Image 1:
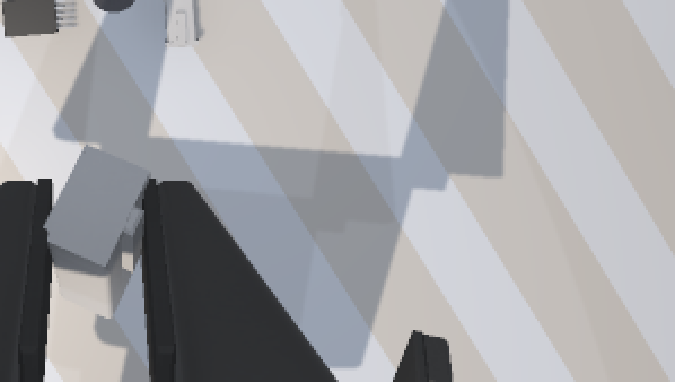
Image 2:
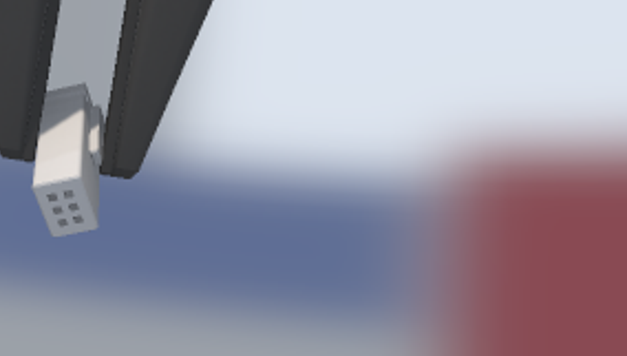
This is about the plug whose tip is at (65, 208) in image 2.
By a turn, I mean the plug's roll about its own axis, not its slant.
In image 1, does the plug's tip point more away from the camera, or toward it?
Away
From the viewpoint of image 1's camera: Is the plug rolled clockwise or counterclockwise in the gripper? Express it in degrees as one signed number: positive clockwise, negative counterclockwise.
25
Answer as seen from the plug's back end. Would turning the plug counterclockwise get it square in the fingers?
Yes
